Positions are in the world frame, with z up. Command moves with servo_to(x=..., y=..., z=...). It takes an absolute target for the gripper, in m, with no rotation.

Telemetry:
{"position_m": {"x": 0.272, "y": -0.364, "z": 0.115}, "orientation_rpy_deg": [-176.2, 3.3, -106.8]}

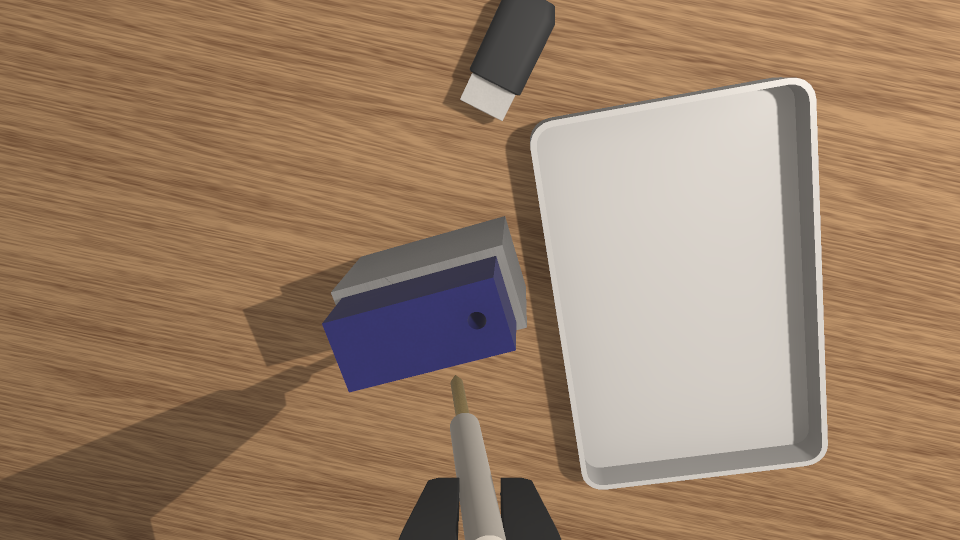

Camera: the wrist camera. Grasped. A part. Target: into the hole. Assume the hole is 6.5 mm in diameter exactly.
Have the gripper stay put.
servo_to(x=0.272, y=-0.364, z=0.115)
